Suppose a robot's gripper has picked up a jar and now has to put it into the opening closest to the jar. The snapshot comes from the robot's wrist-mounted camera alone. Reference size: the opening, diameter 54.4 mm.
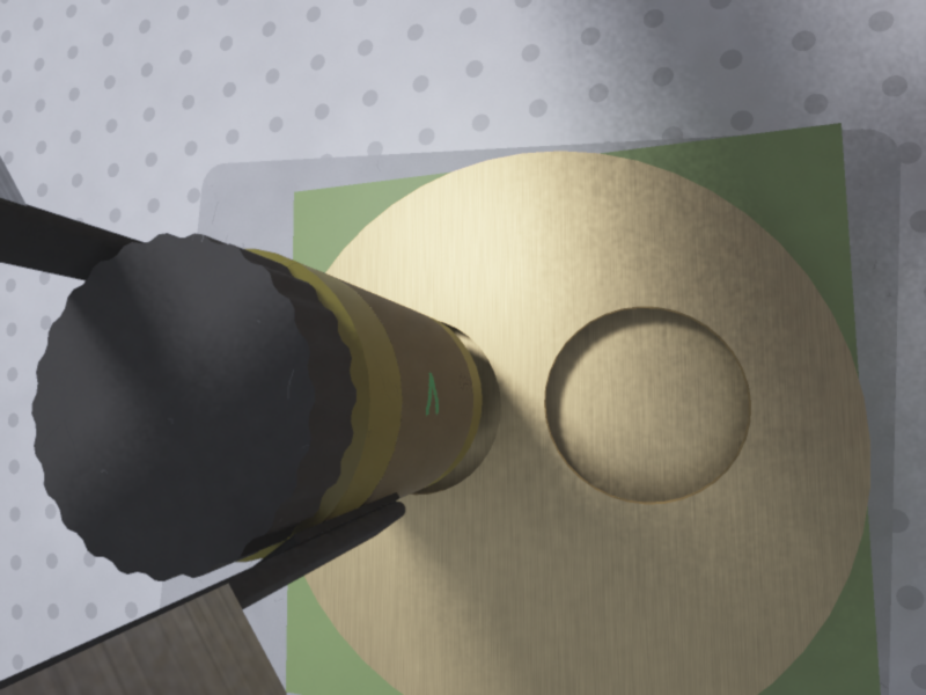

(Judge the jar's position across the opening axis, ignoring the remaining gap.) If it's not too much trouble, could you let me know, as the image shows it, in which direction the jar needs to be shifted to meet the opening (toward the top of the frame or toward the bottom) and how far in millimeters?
Toward the bottom of the frame, 1.7 mm
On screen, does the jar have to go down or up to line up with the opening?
Down
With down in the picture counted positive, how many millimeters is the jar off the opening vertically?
-1.7 mm
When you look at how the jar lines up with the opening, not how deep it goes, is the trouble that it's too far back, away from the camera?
Yes
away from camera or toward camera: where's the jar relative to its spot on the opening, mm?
away from camera, 1.8 mm
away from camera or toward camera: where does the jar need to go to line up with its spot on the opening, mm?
toward camera, 1.8 mm
